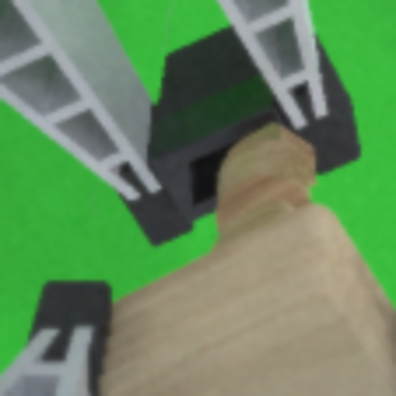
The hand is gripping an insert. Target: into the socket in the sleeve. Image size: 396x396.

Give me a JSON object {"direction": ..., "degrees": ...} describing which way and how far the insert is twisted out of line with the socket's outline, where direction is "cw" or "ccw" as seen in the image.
{"direction": "ccw", "degrees": 4}
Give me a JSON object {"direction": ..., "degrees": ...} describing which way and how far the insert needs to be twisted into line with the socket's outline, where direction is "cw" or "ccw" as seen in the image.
{"direction": "cw", "degrees": 4}
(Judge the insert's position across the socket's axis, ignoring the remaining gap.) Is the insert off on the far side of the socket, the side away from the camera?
No
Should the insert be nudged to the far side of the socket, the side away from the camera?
Yes
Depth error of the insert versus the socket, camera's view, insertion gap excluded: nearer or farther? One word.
nearer
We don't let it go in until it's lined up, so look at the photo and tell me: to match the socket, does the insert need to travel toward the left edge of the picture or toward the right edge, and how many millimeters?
Toward the left edge, 5.7 mm
